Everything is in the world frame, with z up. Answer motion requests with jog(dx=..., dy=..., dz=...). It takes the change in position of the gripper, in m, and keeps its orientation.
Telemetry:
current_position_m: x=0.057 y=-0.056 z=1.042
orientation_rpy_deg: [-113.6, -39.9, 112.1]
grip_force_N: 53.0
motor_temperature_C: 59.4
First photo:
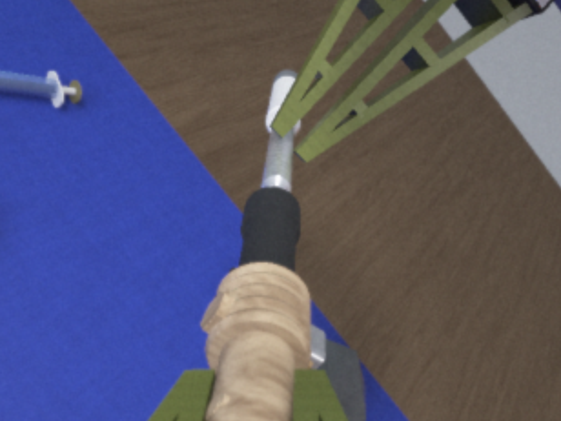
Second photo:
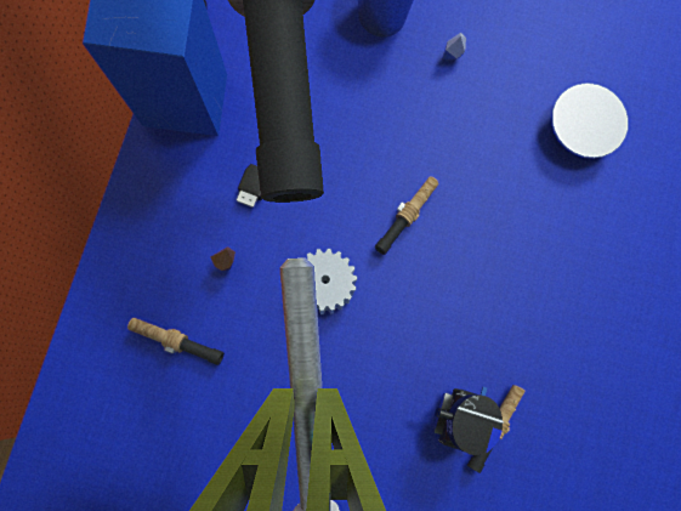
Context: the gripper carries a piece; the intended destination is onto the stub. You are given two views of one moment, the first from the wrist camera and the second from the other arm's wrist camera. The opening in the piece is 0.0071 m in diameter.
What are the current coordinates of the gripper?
x=0.057 y=-0.056 z=1.042
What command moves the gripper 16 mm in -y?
jog(dx=0.000, dy=-0.016, dz=0.000)
